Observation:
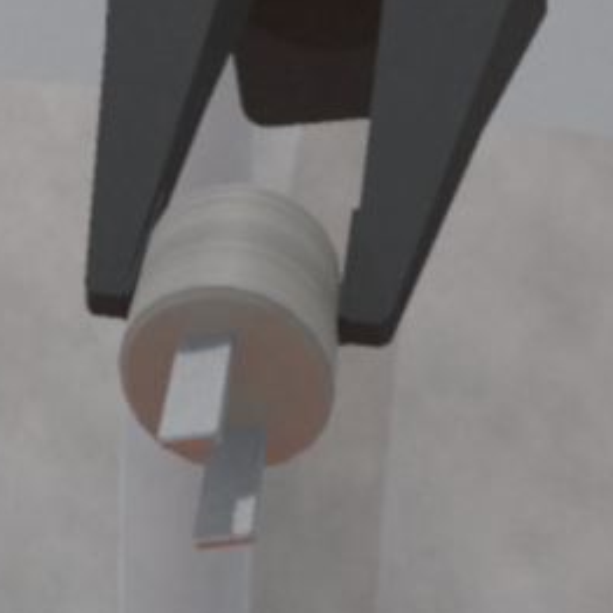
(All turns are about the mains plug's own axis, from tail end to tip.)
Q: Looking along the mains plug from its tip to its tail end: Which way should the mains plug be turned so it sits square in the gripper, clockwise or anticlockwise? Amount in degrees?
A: clockwise, 15°

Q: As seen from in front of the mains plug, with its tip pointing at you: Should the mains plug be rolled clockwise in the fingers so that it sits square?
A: yes
